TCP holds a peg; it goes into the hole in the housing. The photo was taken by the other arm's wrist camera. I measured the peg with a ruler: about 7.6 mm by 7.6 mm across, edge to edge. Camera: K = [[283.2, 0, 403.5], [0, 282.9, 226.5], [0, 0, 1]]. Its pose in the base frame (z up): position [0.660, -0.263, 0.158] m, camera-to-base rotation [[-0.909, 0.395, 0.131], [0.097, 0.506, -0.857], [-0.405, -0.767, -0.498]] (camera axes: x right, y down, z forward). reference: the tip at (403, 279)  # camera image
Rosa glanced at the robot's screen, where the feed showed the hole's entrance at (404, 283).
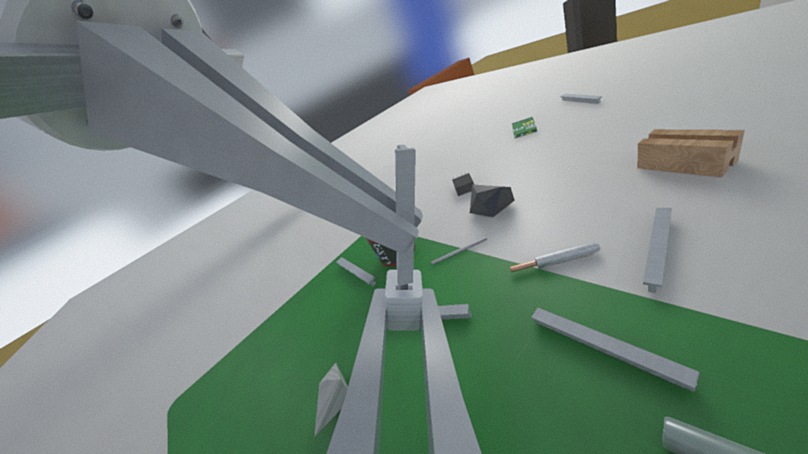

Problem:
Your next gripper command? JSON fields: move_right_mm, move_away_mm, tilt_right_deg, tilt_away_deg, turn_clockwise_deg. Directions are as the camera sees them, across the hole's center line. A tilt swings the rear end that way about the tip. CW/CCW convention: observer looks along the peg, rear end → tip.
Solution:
{"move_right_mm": 0.2, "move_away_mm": 0.2, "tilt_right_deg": 0, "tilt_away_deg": 0, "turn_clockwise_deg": 16}
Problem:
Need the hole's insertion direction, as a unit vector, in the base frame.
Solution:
[0.41, -0.01, -0.91]
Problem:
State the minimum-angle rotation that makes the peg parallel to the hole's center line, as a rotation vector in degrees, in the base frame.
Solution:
[0, 0, 0]
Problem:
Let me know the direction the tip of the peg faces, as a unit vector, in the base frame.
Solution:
[0.40, -0.01, -0.91]
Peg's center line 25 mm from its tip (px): (403, 238)
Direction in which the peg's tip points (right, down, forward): [0.00, 0.86, 0.52]
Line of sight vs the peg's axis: 48°
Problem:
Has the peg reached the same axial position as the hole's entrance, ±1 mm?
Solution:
No
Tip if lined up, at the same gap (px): (404, 279)
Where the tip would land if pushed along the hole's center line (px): (403, 284)
